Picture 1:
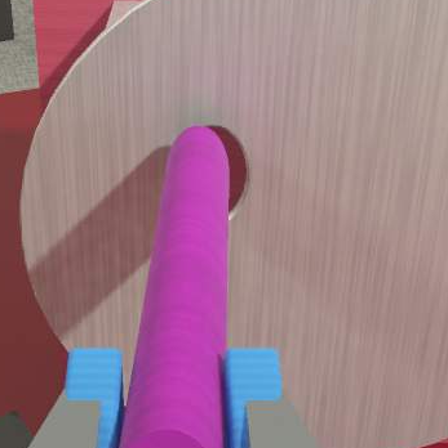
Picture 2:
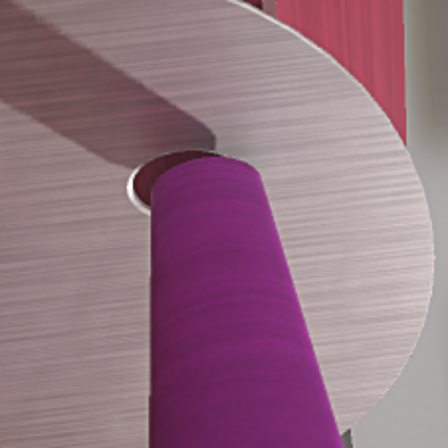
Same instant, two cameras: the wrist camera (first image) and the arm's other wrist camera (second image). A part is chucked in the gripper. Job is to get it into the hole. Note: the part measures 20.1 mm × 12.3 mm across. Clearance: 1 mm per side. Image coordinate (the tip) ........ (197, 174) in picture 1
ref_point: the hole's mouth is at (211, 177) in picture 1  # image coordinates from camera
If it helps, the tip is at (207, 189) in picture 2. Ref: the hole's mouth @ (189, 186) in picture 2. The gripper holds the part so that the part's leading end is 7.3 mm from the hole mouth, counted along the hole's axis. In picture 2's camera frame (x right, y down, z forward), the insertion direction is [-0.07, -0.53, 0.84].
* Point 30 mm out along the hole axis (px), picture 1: (206, 257)
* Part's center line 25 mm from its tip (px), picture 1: (192, 227)
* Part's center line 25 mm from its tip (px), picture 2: (217, 261)
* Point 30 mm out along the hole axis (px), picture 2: (173, 273)
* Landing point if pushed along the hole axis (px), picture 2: (209, 172)
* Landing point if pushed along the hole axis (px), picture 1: (198, 157)
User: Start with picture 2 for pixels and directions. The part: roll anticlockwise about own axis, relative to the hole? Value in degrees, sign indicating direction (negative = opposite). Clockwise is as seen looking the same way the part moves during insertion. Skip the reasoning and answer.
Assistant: 0
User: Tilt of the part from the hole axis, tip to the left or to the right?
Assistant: Left
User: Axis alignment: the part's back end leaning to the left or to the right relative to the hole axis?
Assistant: Right
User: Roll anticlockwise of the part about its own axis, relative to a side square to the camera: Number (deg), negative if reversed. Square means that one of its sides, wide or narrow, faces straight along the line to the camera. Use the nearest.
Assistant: +3
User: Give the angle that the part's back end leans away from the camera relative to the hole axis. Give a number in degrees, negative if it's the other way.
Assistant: -2
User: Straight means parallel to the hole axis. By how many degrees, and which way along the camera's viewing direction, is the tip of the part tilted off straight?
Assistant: 2° away from the camera
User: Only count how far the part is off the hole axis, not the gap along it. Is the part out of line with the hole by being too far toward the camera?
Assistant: Yes
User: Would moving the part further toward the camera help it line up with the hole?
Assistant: No
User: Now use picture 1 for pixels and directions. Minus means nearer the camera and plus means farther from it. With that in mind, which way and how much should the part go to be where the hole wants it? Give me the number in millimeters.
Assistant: +4.3 mm
